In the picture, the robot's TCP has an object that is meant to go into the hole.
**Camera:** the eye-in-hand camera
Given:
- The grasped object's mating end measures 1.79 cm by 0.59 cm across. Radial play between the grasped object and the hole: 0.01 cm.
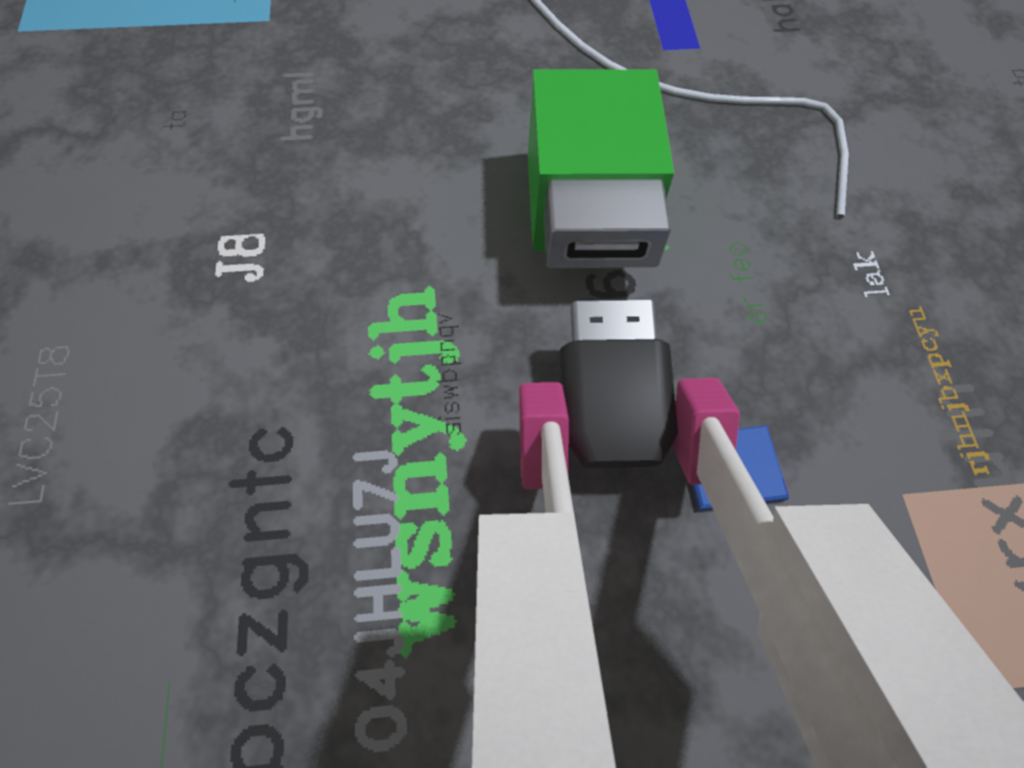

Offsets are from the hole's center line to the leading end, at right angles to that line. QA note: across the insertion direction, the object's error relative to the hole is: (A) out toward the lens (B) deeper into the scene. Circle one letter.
B

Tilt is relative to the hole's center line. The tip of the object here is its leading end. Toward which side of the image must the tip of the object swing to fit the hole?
Left

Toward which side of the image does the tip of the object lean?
Right

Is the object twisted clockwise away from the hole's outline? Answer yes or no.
No

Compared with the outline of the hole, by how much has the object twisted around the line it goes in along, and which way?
Anticlockwise, 2°.

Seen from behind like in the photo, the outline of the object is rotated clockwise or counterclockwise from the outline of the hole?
counterclockwise

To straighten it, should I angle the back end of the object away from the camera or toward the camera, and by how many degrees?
Toward the camera, 9 degrees

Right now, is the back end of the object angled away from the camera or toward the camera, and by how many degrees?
Away from the camera, 9 degrees
